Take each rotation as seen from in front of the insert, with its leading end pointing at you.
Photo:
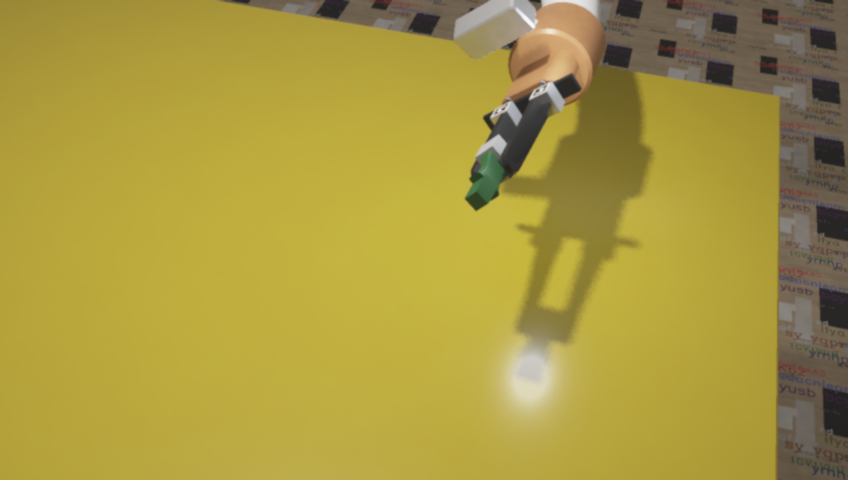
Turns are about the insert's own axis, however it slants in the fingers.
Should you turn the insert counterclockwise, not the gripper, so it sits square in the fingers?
no
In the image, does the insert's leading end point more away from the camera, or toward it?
toward
